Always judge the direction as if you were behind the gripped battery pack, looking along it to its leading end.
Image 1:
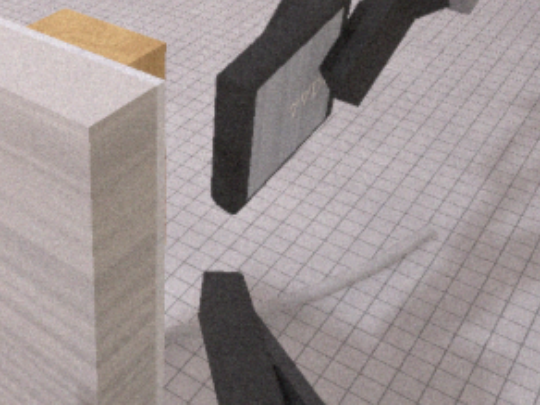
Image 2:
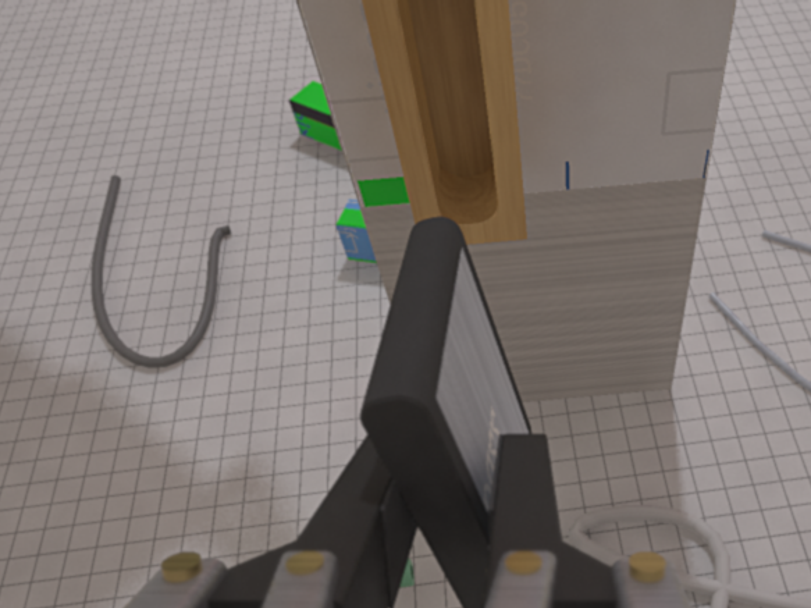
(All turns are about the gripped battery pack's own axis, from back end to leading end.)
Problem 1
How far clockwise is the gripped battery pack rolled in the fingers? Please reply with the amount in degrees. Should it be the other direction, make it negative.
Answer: -14
